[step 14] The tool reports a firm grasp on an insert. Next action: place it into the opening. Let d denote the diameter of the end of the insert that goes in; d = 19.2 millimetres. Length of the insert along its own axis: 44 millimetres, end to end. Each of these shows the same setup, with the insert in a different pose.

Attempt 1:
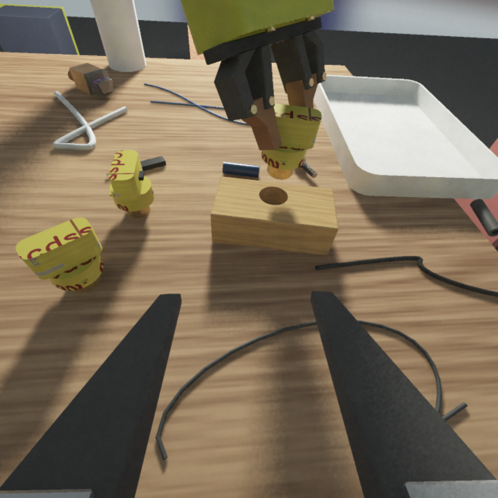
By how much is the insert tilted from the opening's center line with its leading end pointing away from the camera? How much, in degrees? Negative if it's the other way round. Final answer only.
2
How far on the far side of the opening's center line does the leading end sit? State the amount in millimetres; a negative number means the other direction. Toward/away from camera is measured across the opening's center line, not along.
10.0
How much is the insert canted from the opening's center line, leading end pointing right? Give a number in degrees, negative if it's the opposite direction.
-1
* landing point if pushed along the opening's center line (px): (277, 187)

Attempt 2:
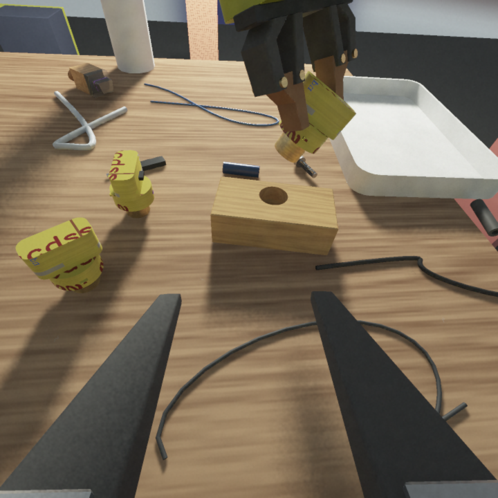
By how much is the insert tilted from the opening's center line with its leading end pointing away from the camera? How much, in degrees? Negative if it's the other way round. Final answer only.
-11
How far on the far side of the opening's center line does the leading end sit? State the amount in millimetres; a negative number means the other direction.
4.8
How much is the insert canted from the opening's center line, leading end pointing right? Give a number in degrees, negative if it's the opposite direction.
-28
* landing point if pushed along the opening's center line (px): (278, 192)

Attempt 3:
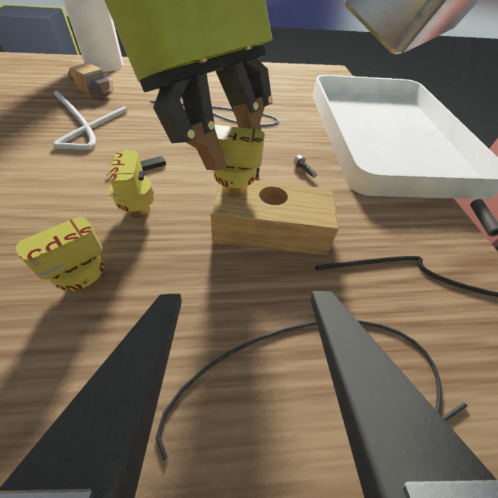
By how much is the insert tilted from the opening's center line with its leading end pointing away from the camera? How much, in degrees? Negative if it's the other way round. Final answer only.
0
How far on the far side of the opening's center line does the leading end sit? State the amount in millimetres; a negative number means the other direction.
2.9
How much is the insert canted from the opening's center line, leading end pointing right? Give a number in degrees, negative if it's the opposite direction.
0
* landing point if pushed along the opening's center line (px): (234, 189)
